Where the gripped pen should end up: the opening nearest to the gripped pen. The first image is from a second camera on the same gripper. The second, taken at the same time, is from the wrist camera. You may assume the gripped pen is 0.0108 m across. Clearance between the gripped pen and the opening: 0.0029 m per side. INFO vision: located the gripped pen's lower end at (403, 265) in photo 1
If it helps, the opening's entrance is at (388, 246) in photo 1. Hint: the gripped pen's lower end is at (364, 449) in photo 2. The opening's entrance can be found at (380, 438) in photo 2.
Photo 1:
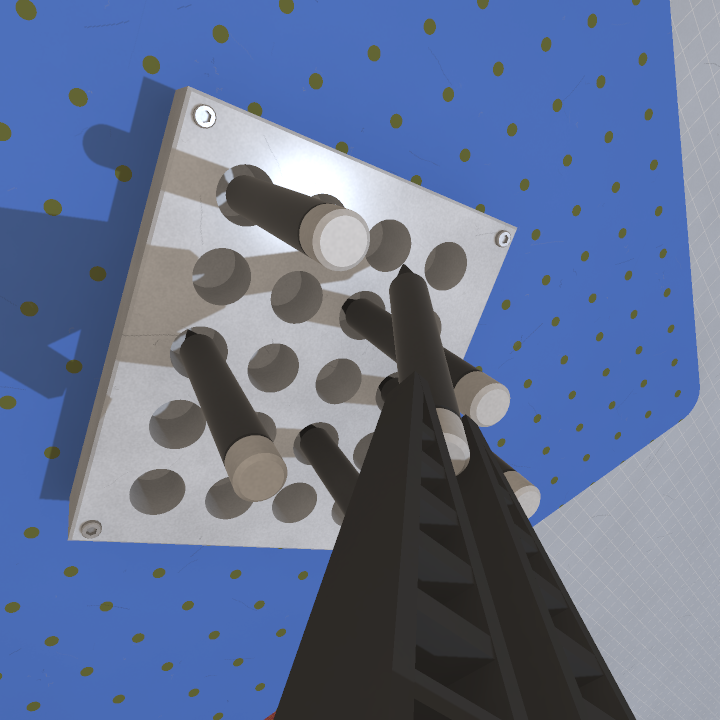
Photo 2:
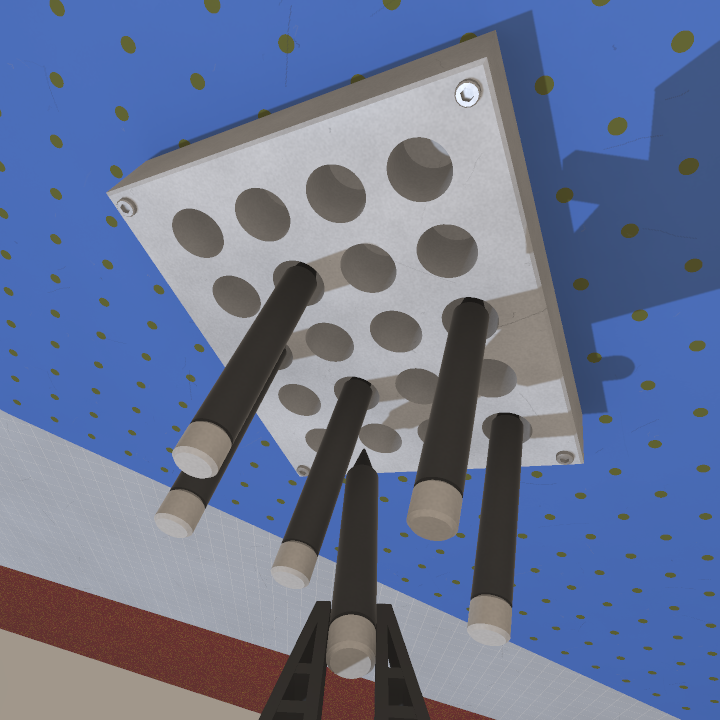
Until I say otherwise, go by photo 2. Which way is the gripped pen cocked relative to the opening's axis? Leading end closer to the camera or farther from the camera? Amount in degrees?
24 degrees farther
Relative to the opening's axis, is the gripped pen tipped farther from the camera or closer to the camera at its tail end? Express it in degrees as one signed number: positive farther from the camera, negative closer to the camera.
-24
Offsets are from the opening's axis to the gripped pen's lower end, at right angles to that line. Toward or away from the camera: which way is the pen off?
Toward the camera
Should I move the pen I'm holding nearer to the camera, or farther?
I should move it farther.
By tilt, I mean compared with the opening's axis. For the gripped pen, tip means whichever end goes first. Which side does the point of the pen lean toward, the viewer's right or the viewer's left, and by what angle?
The viewer's left, 7°
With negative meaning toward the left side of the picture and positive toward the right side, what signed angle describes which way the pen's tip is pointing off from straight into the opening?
-7°
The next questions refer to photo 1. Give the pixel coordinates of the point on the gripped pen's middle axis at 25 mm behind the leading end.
(409, 299)
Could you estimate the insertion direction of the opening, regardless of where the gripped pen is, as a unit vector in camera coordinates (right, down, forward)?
[-0.40, -0.35, 0.84]
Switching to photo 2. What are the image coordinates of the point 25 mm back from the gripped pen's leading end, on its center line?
(361, 488)
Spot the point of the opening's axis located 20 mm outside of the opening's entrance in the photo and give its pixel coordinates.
(367, 481)
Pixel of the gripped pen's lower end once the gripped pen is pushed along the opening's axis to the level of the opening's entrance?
(369, 432)
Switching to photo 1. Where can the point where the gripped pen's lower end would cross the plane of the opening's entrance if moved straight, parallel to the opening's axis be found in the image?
(391, 260)
